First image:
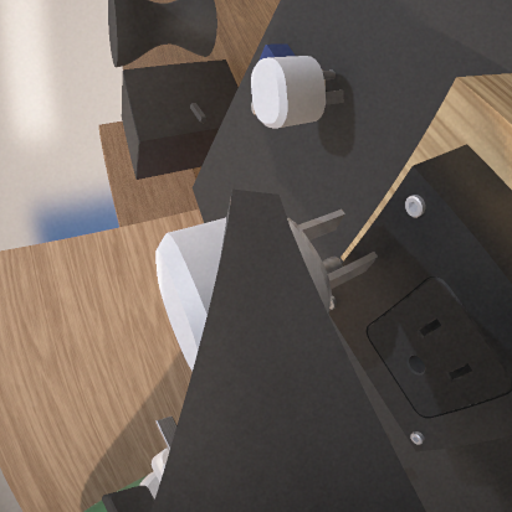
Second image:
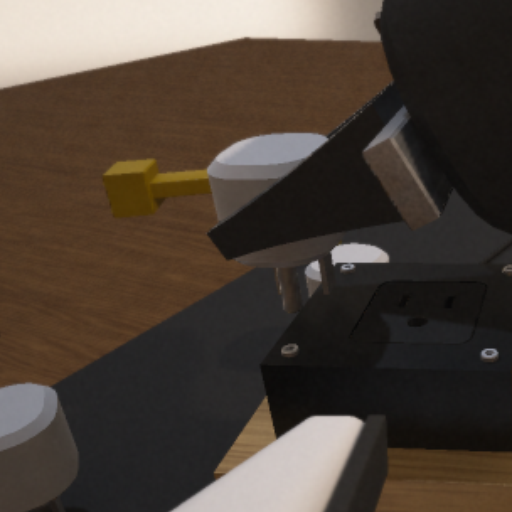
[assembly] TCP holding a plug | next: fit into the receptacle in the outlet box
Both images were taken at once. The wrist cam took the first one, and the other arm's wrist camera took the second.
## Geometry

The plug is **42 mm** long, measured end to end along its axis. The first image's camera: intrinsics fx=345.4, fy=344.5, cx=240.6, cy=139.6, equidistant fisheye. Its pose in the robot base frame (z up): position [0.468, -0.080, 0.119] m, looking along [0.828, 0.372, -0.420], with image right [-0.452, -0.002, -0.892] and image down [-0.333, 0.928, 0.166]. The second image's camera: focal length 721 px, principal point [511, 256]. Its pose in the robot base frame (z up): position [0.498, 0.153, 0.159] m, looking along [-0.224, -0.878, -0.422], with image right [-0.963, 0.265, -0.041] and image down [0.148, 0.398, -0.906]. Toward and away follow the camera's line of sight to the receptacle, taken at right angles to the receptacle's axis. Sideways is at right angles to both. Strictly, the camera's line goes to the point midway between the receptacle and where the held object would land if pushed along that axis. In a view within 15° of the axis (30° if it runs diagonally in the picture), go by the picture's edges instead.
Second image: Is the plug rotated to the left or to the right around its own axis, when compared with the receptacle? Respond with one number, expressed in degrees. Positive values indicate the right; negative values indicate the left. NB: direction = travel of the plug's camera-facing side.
2
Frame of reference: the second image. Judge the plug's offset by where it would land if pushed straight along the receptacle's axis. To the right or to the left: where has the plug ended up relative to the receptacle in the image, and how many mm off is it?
To the left, 31 mm
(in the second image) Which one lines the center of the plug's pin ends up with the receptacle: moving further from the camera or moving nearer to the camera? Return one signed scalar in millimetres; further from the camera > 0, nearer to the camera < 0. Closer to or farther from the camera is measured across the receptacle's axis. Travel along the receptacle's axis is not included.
-12
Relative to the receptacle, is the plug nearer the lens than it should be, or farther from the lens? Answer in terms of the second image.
Farther
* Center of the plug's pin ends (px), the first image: [346, 251]
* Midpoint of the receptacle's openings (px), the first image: [430, 358]
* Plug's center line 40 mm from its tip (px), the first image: [184, 313]
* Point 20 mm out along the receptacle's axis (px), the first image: [364, 409]
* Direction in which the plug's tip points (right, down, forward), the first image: [0.89, -0.17, 0.42]
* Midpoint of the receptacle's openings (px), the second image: [422, 310]
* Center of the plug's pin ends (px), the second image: [301, 299]
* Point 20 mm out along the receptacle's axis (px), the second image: [414, 240]
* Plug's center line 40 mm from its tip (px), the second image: [274, 155]
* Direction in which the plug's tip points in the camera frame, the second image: [0.04, 0.91, 0.42]
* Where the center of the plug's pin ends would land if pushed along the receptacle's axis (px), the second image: [303, 307]
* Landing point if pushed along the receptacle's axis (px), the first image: [354, 248]
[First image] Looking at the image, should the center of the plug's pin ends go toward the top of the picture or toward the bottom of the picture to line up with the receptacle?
Down
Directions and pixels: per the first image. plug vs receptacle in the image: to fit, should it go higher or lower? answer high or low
low
